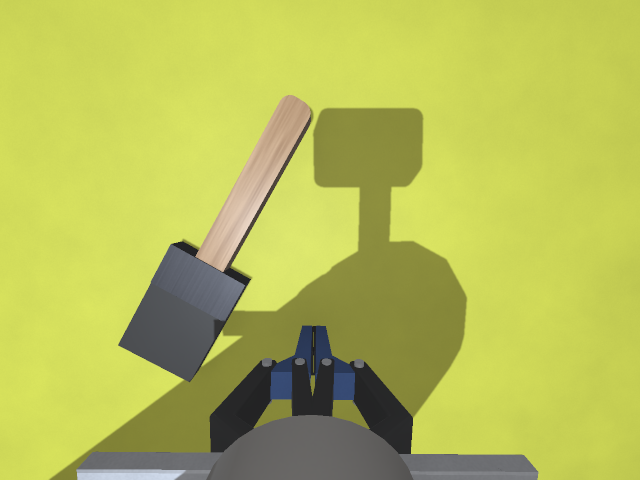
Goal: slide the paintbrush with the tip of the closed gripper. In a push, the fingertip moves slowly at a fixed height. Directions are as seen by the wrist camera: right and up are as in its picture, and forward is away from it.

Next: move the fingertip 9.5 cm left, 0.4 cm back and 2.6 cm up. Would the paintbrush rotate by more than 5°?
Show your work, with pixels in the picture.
The push goes from [313, 335] to [159, 296].
In the picture, it goes mostly left.
The center of mass is at [212, 264].
The push's line passes below the center of mass.
Pushing left, below the center of mass, turns it clockwise.
Answer: Yes.
